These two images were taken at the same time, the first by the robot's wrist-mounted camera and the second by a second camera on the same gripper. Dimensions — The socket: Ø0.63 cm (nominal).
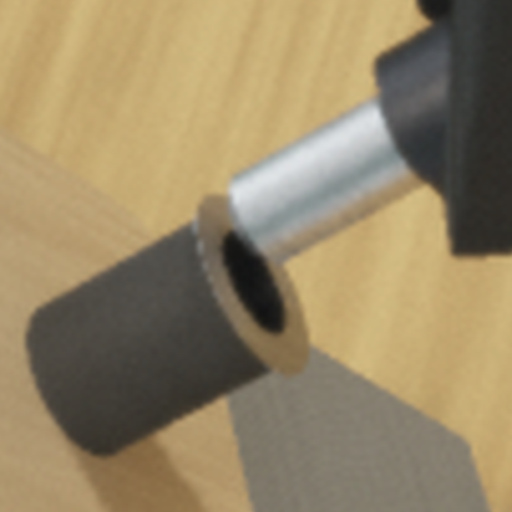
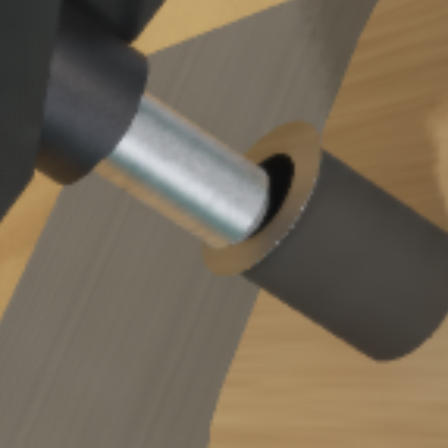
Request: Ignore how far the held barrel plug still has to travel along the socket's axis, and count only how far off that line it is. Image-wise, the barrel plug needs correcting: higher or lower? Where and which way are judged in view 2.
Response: Higher

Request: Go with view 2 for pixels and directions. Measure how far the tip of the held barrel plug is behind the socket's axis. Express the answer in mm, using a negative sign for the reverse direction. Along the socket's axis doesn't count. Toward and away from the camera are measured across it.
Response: -2.6

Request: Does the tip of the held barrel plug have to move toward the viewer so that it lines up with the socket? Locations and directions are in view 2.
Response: no

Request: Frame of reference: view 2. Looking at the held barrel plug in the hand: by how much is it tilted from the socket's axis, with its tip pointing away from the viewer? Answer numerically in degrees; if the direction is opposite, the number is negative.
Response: 0

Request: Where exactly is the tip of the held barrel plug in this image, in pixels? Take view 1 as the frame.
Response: x=247, y=225

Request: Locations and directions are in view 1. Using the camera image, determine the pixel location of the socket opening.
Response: x=253, y=283

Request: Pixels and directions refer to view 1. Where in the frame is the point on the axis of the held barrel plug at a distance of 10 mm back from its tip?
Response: x=402, y=138

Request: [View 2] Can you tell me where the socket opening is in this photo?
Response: x=260, y=197

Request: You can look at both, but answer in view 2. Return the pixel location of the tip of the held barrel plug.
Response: x=247, y=214

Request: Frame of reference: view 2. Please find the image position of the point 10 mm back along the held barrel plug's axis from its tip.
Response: x=113, y=127

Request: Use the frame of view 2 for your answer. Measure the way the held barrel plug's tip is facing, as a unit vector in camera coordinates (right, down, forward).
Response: [0.82, 0.54, 0.20]

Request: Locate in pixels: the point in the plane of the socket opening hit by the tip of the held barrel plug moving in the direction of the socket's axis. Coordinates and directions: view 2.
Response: x=265, y=226

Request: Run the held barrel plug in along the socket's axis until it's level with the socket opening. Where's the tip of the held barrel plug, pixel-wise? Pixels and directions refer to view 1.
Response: x=226, y=236

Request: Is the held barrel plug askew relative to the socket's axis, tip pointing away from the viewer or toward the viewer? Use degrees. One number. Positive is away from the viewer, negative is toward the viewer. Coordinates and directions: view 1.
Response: 0

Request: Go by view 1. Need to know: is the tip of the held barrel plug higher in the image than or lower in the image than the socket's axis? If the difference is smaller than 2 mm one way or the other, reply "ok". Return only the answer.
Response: higher

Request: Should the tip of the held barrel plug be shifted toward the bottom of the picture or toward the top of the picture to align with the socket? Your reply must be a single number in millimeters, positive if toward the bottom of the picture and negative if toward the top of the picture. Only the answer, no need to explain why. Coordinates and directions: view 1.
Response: 2.9
